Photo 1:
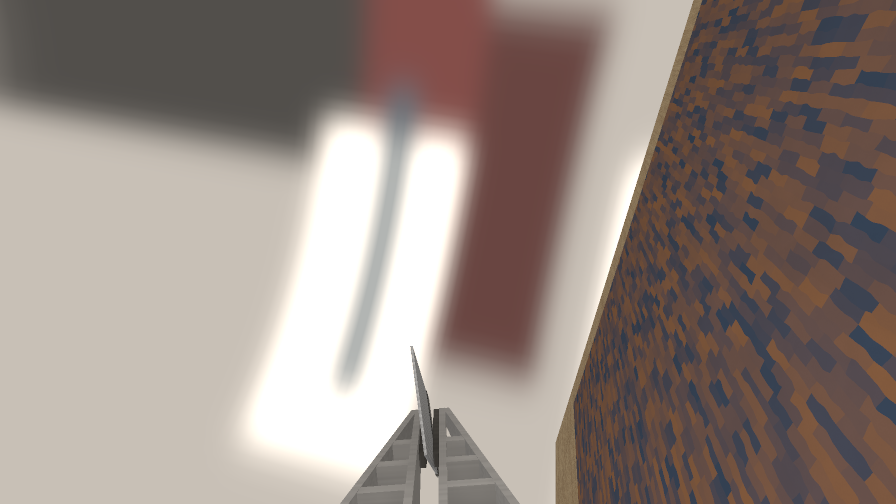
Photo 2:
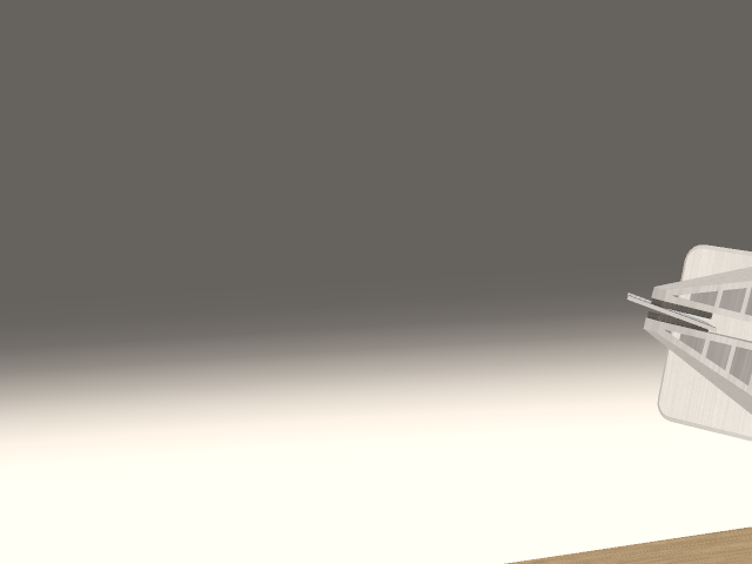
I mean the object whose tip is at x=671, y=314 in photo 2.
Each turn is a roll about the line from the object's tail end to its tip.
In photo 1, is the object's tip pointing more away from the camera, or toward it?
Away

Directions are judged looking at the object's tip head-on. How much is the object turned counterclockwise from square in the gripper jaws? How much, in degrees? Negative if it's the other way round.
-6

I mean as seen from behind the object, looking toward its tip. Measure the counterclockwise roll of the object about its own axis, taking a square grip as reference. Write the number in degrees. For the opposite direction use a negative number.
6

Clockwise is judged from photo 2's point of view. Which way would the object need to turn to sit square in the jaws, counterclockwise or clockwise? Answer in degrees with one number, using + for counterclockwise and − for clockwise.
6
